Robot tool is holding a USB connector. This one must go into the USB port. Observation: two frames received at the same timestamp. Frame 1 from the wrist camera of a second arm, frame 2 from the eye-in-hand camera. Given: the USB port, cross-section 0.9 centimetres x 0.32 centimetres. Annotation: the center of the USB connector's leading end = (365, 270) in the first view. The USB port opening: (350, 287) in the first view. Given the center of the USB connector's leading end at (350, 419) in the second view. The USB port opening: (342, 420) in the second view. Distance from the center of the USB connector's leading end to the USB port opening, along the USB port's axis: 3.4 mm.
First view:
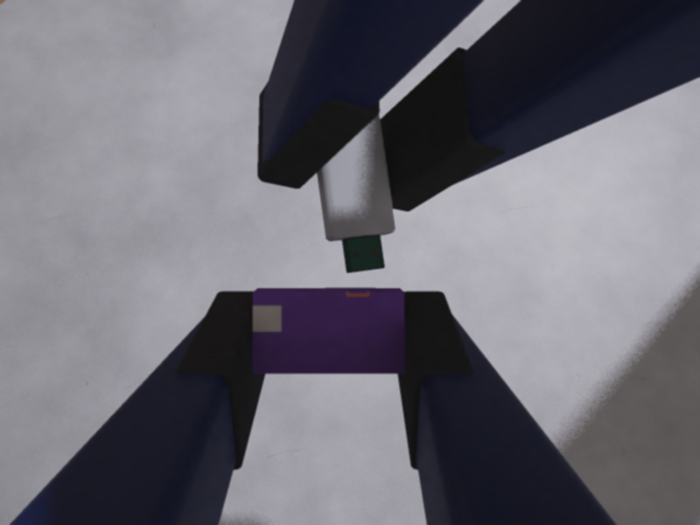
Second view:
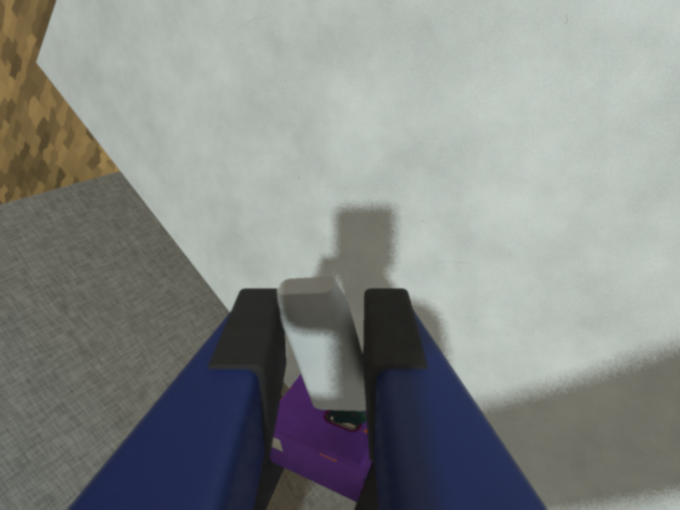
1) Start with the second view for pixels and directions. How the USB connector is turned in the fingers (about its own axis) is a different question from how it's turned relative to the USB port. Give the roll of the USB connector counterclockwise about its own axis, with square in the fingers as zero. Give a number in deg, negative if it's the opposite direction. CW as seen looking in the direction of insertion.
-13

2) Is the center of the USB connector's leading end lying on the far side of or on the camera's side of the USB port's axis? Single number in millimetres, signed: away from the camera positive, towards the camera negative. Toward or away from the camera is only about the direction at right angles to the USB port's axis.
-3

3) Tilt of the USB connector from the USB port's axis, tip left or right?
right

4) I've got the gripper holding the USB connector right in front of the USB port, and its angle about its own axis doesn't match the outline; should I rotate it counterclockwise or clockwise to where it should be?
Rotate it 16° clockwise.

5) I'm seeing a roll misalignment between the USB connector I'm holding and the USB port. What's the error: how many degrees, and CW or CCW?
16° CCW

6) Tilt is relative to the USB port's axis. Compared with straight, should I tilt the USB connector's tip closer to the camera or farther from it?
Farther from the camera.
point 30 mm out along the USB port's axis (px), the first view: (350, 143)
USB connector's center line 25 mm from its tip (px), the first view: (348, 150)
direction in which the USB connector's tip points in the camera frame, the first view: [0.14, 0.99, -0.03]
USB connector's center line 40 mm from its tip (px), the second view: (305, 286)
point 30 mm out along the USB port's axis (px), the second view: (328, 331)
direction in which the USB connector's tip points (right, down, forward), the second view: [0.23, 0.82, 0.52]
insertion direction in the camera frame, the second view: [0.10, 0.81, 0.58]
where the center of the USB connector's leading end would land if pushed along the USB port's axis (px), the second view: (351, 428)
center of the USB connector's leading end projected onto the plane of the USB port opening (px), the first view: (365, 287)

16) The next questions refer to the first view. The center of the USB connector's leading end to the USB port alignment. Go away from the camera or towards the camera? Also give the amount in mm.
away, 1 mm

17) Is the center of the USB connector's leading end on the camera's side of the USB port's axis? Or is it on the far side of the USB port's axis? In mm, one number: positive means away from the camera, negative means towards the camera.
-1
